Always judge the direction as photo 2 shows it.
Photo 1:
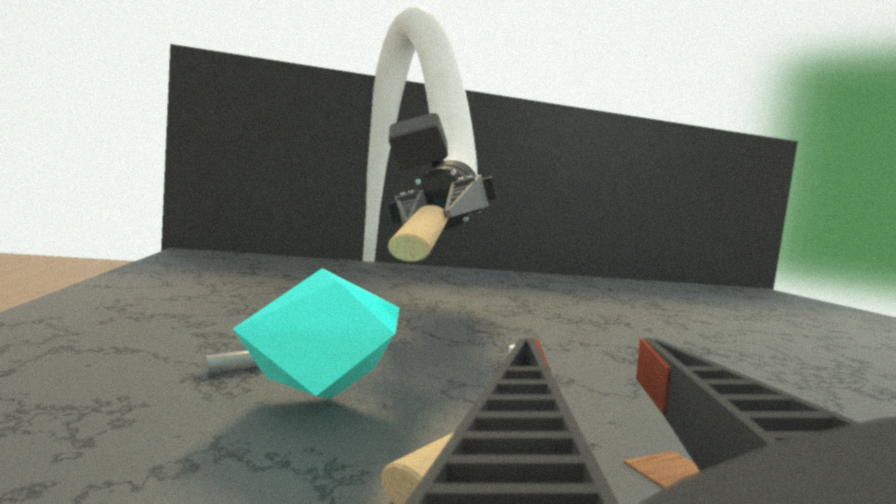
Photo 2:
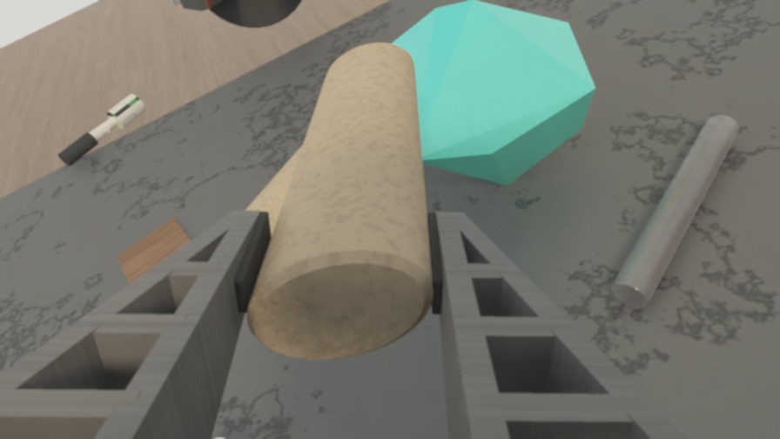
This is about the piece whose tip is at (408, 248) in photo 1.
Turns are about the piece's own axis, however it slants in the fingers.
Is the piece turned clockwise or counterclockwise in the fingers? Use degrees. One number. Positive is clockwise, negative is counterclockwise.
-20
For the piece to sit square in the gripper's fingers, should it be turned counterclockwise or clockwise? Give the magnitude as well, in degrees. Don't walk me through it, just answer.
20° clockwise
